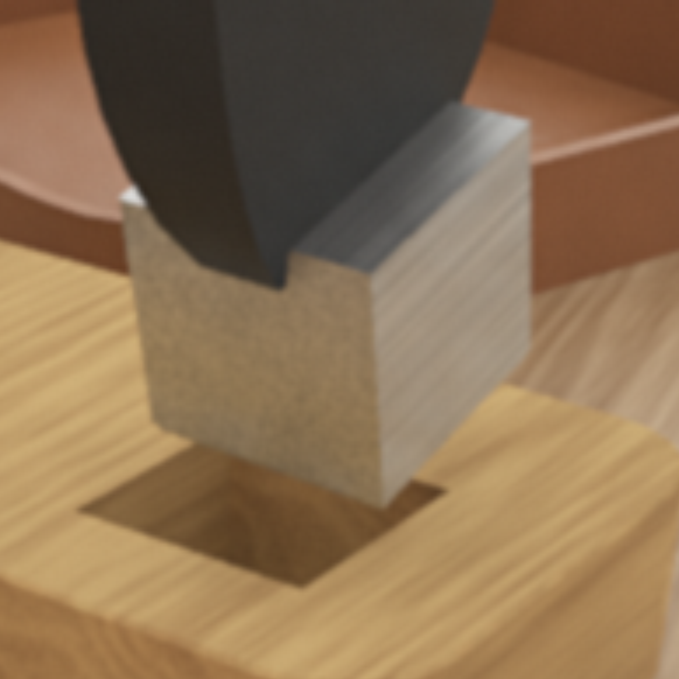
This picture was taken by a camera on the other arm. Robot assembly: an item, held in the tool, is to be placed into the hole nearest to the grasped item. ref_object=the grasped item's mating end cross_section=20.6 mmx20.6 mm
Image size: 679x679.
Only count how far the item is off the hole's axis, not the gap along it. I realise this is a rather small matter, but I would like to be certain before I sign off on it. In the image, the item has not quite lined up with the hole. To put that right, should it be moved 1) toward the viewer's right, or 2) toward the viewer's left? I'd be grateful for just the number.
2
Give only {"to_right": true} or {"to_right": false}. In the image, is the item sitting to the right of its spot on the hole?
{"to_right": true}
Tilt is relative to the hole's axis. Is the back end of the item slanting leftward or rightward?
It slants leftward.
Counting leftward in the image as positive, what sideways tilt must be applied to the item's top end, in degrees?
-6°
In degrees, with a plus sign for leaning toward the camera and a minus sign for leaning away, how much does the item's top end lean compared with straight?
+14°
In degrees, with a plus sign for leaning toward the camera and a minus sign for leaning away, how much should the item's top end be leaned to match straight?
-14°
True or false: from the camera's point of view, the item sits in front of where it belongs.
True
